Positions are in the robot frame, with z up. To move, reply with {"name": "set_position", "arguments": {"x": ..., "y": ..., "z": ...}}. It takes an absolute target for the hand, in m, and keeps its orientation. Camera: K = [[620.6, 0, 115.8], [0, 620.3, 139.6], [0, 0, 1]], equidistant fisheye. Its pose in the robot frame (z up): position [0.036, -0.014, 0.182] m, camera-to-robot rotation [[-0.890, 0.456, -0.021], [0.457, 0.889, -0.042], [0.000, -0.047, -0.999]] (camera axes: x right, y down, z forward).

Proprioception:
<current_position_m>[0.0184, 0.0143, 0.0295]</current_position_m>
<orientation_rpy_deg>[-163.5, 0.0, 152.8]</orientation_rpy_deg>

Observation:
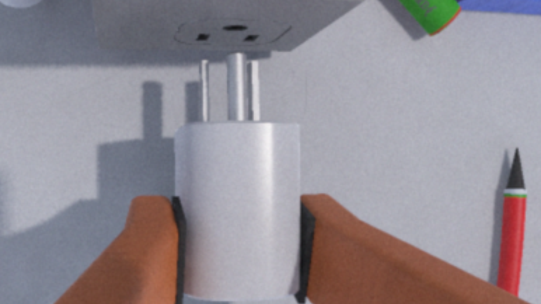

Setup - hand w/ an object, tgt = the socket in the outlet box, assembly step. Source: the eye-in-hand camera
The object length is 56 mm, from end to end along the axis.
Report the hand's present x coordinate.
0.0184
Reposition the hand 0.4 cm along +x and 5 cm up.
{"name": "set_position", "arguments": {"x": 0.0224, "y": 0.0143, "z": 0.0795}}
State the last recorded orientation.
[-163.5, 0.0, 152.8]
